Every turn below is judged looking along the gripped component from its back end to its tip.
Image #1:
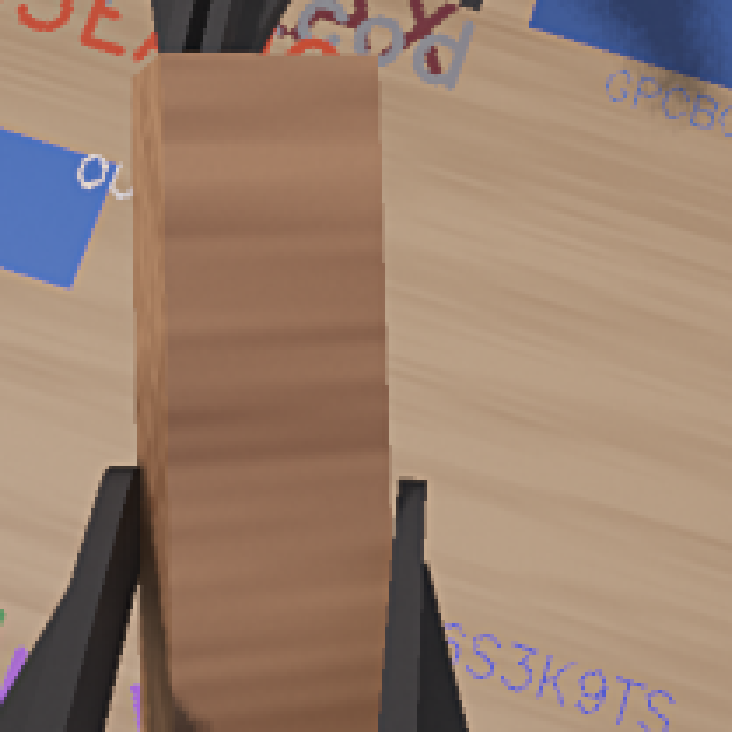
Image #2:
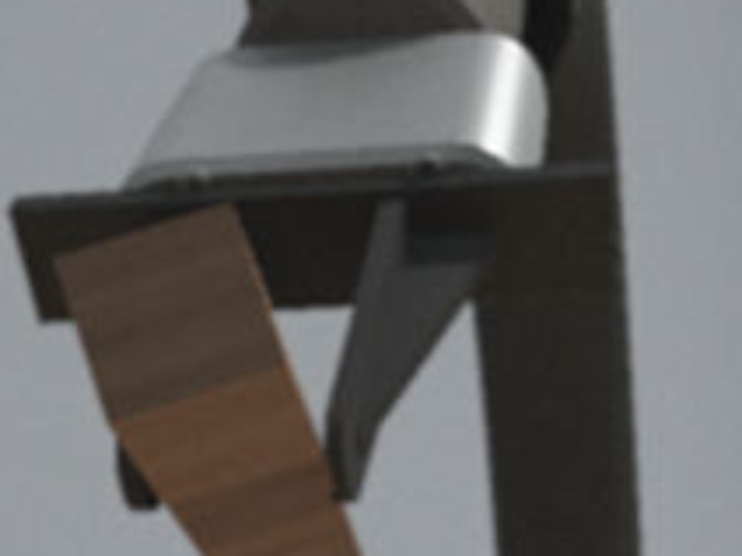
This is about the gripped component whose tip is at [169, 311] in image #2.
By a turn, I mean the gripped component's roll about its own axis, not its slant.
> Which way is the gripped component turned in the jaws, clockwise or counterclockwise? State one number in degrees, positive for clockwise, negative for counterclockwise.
18.6
